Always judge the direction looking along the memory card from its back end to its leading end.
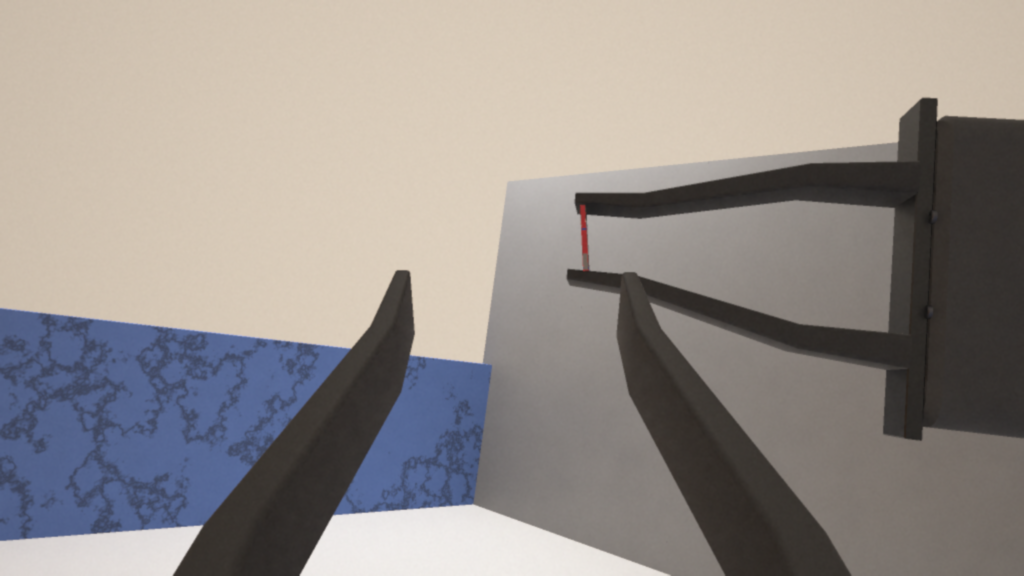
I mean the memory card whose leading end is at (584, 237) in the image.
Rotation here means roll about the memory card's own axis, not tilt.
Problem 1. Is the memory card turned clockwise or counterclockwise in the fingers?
Clockwise

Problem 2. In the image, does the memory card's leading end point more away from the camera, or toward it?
Toward
